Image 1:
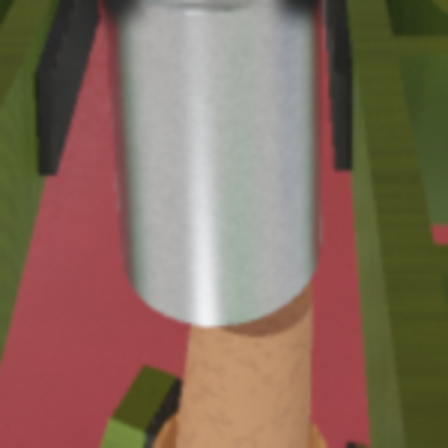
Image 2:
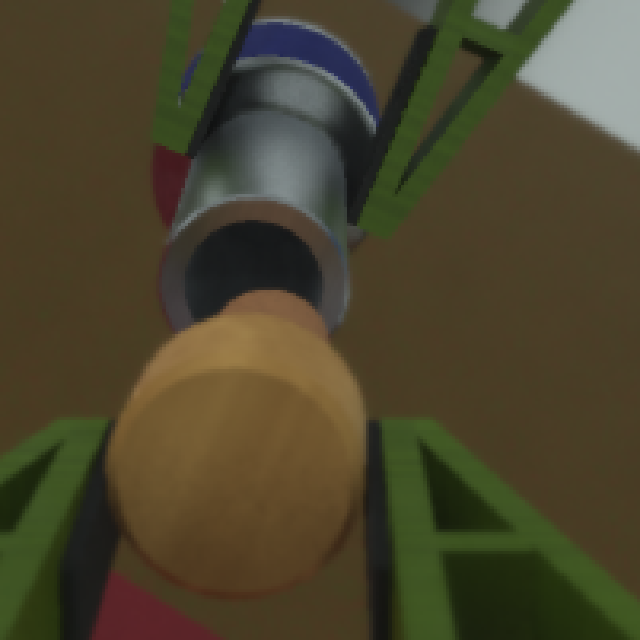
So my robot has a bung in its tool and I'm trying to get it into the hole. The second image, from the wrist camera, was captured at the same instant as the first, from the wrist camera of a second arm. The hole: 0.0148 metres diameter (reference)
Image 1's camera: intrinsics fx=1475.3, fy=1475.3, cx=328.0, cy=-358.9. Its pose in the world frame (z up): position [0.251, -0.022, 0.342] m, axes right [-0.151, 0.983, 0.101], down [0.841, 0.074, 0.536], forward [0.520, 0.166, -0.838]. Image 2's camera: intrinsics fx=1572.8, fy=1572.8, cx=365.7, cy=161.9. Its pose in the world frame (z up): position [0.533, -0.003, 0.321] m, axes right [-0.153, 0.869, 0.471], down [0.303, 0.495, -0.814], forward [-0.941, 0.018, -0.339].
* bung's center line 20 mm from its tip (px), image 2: (252, 410)
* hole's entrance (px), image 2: (253, 286)
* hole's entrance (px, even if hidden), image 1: (221, 243)
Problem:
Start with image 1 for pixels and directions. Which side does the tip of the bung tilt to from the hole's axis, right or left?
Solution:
right
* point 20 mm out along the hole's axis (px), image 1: (226, 379)
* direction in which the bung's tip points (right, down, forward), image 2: [0.01, -0.16, 0.99]
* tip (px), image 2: (269, 348)
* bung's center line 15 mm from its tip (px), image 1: (246, 398)
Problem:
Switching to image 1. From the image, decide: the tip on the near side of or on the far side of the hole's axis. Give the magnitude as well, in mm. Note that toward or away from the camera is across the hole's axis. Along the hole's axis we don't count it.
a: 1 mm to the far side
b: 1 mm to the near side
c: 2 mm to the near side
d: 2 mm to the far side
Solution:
d
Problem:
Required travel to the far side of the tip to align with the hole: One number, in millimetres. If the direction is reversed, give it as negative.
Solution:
-2
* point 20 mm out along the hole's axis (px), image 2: (243, 358)
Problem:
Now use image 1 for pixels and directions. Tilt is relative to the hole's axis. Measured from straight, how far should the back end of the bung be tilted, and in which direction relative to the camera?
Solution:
4.5°, away from the camera
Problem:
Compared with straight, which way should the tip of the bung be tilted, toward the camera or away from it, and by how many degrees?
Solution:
Toward the camera, 4.5°
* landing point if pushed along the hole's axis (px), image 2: (272, 315)
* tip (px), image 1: (254, 291)
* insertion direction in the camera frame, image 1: [0.01, -0.90, -0.43]
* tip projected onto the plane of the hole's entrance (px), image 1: (253, 225)
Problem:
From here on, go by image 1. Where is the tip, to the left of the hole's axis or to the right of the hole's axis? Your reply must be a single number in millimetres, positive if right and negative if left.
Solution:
+3
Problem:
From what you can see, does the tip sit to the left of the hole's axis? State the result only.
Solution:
no
